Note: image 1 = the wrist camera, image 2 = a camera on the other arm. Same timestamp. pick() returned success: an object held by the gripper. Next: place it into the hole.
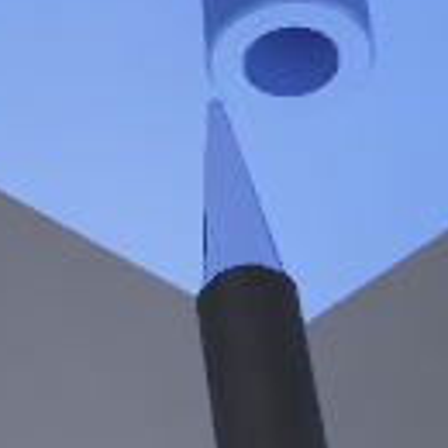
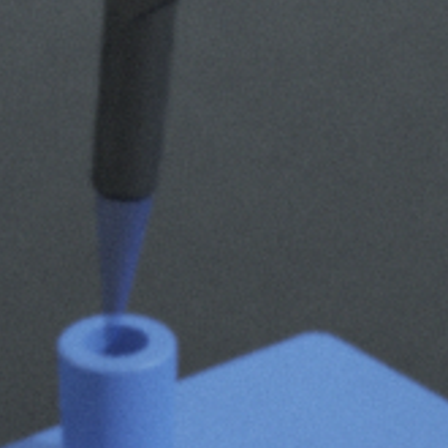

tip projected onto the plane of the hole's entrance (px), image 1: [212, 71]
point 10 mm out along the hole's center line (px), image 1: [302, 155]
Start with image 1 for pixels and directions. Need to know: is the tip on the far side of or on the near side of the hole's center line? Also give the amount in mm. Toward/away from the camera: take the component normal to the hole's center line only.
far side, 0.2 mm
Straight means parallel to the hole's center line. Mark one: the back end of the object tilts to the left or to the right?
right
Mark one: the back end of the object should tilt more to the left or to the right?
left
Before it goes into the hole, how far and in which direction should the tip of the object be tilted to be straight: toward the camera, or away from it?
5° away from the camera
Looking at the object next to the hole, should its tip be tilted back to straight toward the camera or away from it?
Its tip should be tilted back away from the camera.
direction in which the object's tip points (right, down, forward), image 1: [-0.16, -0.75, 0.64]
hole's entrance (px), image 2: [116, 340]
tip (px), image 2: [110, 339]
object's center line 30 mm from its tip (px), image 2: [135, 69]
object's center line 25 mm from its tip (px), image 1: [261, 384]
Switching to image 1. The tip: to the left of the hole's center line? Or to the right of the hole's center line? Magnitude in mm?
left, 6.3 mm
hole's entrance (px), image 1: [291, 62]
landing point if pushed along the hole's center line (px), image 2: [111, 367]
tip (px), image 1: [214, 103]
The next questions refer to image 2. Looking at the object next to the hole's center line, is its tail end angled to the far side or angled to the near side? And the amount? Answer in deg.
far side, 3°
